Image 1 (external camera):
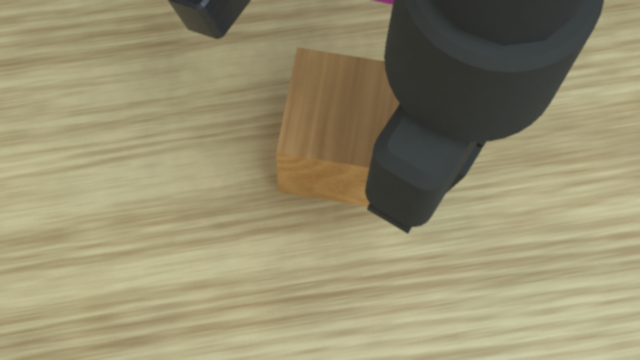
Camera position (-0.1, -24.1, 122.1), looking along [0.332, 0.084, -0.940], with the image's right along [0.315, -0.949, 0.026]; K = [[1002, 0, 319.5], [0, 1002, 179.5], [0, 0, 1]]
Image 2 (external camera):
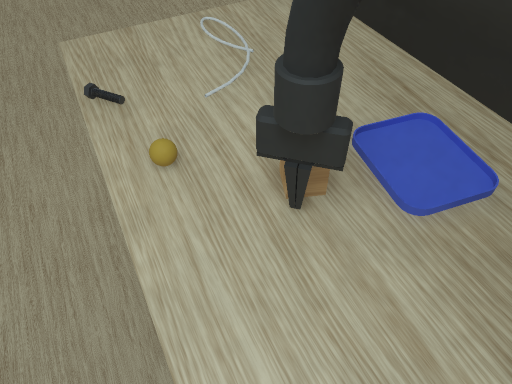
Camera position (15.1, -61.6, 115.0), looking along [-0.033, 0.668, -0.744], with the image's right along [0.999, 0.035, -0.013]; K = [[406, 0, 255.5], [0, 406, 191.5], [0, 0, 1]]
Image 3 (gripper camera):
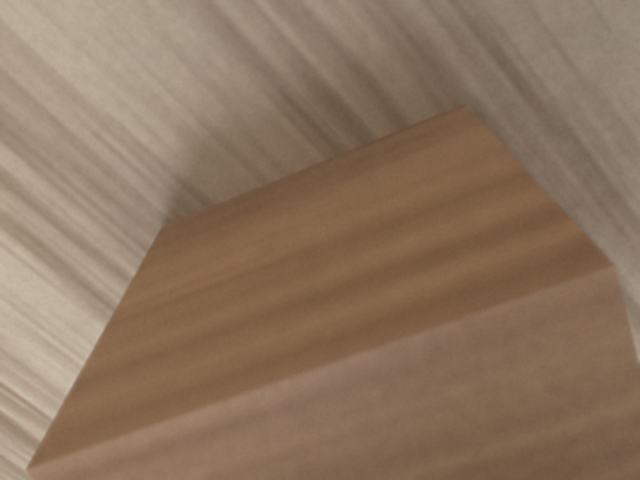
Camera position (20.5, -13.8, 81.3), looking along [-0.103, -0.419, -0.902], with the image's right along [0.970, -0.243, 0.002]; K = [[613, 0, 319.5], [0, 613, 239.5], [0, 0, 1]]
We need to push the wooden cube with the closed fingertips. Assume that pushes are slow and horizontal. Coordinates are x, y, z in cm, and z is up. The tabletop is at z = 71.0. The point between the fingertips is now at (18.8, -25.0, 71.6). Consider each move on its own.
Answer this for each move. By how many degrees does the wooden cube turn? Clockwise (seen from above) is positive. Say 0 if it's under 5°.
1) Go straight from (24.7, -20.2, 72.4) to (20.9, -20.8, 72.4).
24
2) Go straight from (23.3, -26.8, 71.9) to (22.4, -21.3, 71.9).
-26
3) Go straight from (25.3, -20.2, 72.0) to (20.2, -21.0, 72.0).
27
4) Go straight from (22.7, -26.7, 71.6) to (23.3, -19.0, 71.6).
-53
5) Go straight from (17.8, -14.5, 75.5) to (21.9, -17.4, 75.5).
23
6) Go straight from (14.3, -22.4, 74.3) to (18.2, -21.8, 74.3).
-14
